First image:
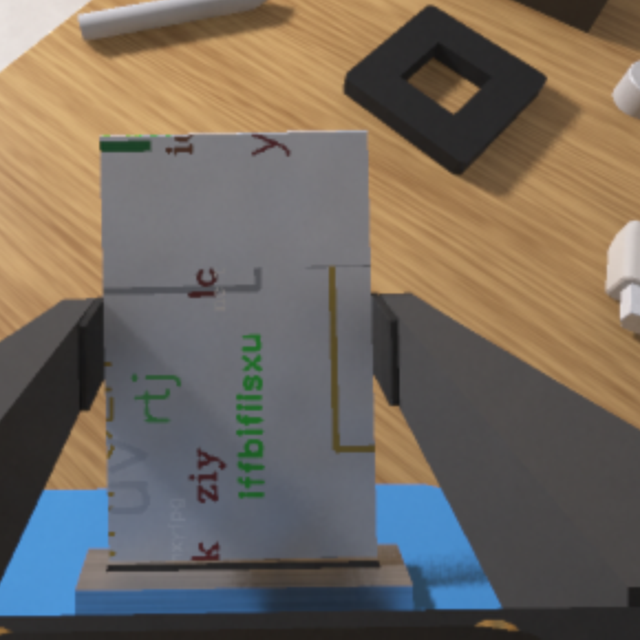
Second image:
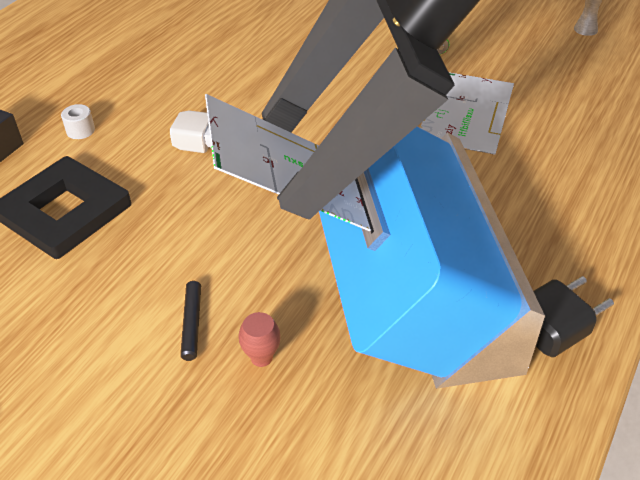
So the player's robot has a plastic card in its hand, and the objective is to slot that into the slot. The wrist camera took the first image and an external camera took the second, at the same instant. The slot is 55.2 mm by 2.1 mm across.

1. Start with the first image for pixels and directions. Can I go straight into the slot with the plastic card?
Yes. It's lined up and straight, so guide it straight in.
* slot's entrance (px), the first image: x=243, y=566
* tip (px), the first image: x=243, y=558
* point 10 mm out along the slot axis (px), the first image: x=242, y=517
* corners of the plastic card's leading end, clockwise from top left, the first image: x=116, y=559, x=369, y=554, x=370, y=557, x=115, y=562
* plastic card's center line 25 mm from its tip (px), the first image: x=240, y=434
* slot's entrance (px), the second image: x=361, y=194
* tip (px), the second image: x=358, y=193
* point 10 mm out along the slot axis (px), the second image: x=345, y=188
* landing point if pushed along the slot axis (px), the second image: x=361, y=194
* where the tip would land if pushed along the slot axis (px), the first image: x=243, y=566
